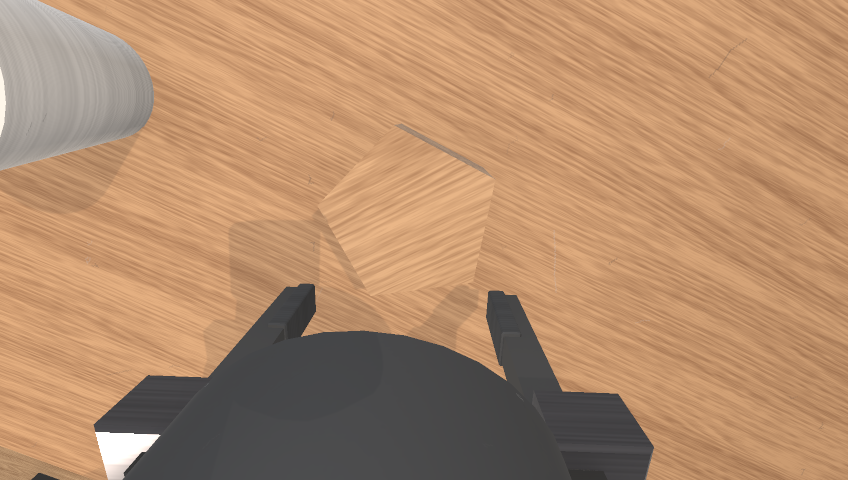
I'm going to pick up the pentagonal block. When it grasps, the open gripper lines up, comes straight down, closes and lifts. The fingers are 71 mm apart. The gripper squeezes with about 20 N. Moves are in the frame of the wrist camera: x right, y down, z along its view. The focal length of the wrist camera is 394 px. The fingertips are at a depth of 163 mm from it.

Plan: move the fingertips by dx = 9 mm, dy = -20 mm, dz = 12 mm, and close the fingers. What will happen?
It's held firmly, and lifts cleanly.

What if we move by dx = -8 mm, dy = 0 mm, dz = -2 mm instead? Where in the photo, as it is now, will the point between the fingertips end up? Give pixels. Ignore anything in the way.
[380, 301]

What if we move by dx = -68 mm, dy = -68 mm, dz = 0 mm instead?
[236, 136]

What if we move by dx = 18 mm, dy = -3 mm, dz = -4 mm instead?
[444, 295]
